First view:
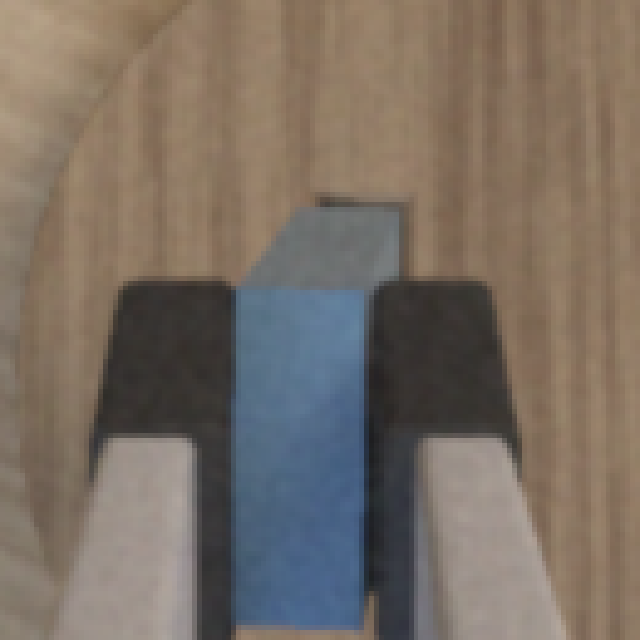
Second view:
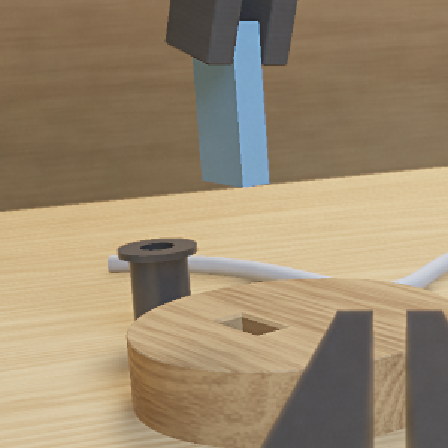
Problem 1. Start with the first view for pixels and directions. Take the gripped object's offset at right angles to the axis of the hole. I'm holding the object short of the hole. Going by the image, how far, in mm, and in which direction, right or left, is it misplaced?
1.5 mm, right

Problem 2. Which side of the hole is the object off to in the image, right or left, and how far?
Right, 1.5 mm

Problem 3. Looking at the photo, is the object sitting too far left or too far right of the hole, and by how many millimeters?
Too far right, 1.5 mm

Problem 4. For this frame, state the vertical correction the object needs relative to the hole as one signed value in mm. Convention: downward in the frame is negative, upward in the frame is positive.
-4.0 mm

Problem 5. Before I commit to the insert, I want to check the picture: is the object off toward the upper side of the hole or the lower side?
It's off toward the upper side in the picture.

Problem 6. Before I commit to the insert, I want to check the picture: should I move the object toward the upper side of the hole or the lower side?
Move it toward the lower side in the picture.
